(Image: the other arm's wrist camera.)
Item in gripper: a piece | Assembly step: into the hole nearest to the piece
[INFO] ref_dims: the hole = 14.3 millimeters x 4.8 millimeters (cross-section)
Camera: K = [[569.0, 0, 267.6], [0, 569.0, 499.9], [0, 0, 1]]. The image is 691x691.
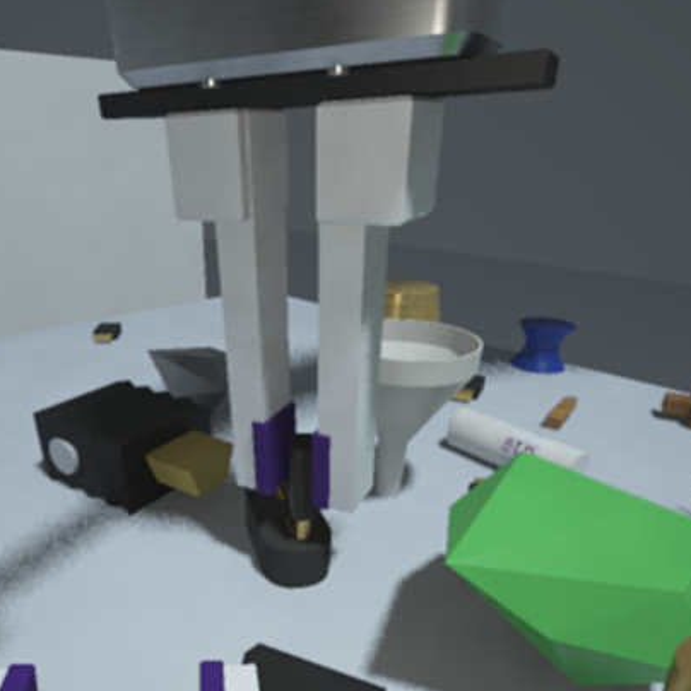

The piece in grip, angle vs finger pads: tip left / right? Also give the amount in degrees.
0 degrees

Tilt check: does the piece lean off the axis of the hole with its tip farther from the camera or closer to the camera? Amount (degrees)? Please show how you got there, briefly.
If it were straight, the piece would be seen about 55° from end-on
It's seen about 59° from end-on
Its tail end leans 59 - 55 = 4° farther from the camera, so its tip points closer to the camera
Answer: closer, 4 degrees

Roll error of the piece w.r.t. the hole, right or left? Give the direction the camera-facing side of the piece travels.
left

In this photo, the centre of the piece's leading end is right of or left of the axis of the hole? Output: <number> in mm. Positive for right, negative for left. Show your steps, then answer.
Tip at (302, 529), hole at (298, 529)
Gap along the axis ≈ 0.6 mm
Pushed straight in, it lands at (302, 531)
Its miss has a component of 3.5 px right
Scale that way ≈ 2.62 px/mm
Offset = 3.5 / 2.62 = 1.3 mm
Answer: 1.3
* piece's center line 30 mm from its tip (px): (303, 457)
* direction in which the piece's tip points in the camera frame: [0.01, 0.88, 0.47]
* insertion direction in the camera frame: [0.00, 0.85, 0.53]
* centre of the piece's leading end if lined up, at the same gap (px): (298, 527)
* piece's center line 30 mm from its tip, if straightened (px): (305, 459)
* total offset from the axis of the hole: 1.7 mm
